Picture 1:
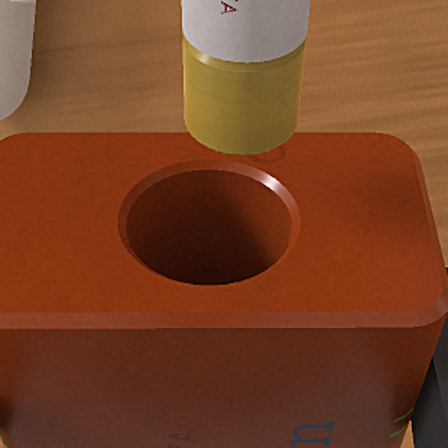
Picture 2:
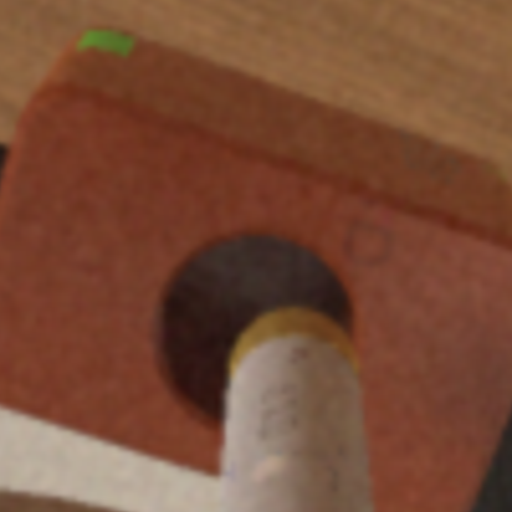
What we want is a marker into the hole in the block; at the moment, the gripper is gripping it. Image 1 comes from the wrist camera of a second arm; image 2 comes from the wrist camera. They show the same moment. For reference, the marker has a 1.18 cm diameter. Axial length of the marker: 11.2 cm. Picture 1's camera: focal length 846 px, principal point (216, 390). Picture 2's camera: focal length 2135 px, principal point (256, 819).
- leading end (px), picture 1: (240, 125)
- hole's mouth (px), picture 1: (209, 218)
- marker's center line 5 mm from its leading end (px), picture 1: (242, 84)
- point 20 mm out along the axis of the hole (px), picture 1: (209, 62)
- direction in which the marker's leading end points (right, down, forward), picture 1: [-0.01, 0.59, 0.81]
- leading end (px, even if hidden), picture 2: (294, 368)
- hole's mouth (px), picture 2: (258, 337)
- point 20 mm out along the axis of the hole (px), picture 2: (255, 393)
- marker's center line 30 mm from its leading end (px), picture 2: (295, 467)
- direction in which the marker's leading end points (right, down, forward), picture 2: [0.01, -0.46, 0.89]
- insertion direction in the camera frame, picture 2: [0.01, -0.45, 0.89]
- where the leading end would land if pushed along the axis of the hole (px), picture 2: (293, 336)
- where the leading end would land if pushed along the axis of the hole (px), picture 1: (237, 211)
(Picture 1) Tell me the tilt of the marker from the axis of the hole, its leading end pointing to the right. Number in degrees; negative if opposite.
0.0
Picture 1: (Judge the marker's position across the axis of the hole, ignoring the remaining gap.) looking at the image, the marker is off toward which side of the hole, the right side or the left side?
the right side
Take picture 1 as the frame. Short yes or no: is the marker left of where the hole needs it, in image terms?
No
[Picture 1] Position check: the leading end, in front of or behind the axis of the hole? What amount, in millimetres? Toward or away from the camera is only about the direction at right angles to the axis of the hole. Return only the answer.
behind, 1.3 mm
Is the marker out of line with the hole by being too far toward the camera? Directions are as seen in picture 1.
No
